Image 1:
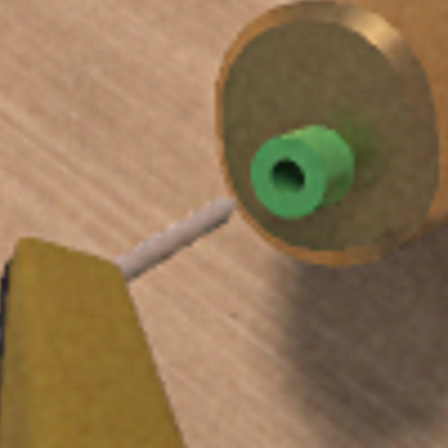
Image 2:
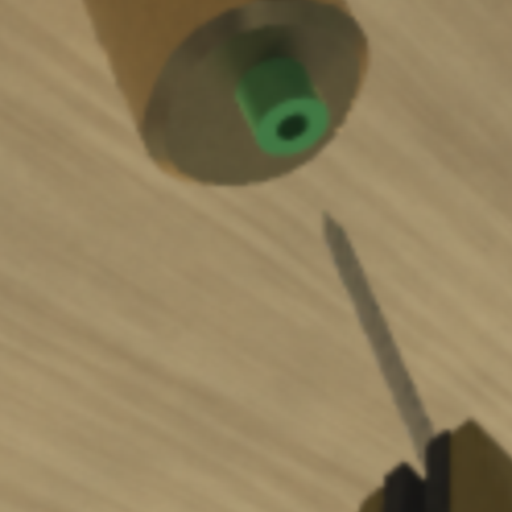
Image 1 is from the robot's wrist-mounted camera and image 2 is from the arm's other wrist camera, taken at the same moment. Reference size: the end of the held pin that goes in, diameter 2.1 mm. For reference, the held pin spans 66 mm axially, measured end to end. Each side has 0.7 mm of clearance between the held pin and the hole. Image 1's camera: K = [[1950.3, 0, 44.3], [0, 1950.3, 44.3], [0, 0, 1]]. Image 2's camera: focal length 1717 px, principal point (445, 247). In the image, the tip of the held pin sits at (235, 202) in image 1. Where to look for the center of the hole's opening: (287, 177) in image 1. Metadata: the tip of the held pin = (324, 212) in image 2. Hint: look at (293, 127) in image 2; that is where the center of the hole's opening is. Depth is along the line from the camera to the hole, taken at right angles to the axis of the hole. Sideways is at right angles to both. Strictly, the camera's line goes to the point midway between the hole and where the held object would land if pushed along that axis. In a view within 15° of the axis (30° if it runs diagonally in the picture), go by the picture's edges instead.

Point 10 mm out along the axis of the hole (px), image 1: (232, 197)
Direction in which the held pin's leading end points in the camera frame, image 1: [0.48, -0.17, 0.86]
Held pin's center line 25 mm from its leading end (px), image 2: (411, 410)
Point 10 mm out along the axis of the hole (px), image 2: (329, 199)
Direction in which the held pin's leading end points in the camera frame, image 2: [-0.33, -0.67, 0.66]
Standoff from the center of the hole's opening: 11.9 mm
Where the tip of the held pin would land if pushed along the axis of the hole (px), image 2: (280, 126)
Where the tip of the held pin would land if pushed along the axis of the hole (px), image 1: (300, 177)

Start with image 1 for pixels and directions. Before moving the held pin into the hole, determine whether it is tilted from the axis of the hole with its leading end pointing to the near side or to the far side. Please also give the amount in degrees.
Far side, 4°

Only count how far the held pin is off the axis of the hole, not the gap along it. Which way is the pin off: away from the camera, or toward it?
toward

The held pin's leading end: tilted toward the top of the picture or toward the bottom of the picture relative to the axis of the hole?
Up

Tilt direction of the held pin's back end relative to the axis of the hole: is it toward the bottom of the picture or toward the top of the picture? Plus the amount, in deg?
Down, 5°

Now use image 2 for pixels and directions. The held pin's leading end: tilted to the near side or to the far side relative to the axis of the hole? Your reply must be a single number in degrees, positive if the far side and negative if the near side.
6
